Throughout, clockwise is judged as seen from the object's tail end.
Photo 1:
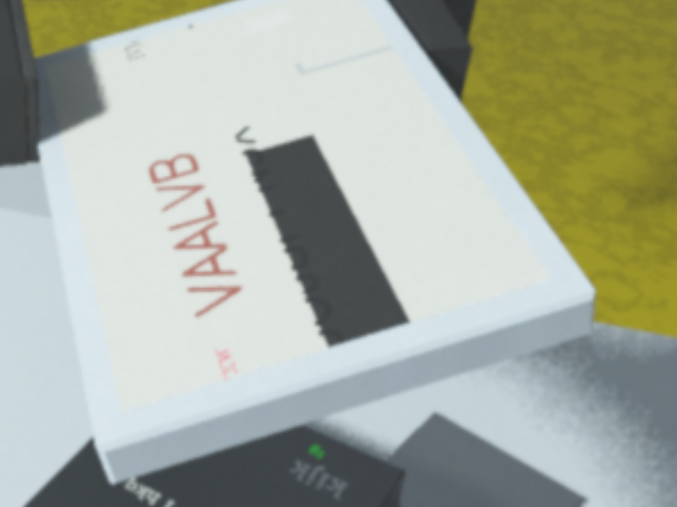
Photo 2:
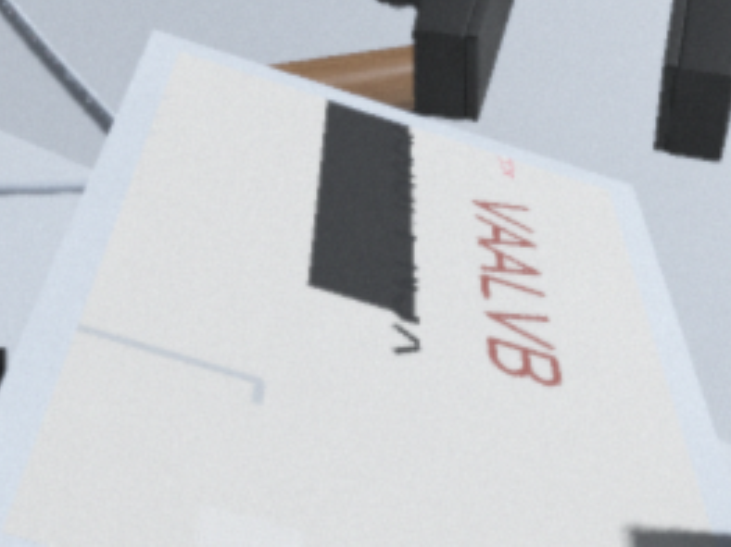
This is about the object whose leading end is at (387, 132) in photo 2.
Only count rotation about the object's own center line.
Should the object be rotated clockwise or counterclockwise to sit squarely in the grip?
counterclockwise
